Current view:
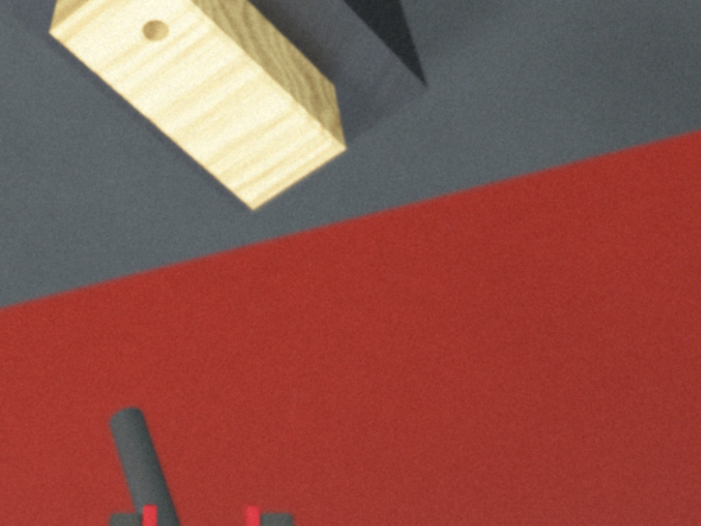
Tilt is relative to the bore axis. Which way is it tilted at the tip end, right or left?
left

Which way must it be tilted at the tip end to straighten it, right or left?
right

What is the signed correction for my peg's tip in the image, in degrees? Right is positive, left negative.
19°
